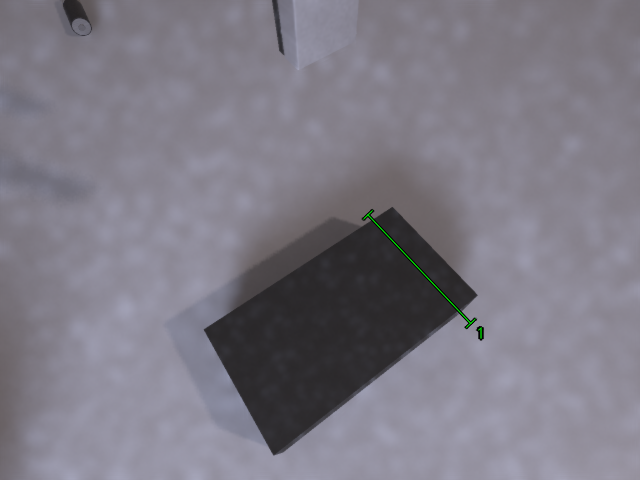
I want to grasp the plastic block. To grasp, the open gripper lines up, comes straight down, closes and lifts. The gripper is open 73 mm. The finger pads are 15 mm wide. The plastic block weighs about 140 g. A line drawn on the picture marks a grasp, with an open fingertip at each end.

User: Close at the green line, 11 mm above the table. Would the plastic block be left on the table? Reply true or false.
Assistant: false

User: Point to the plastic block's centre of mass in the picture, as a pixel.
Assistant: (341, 321)
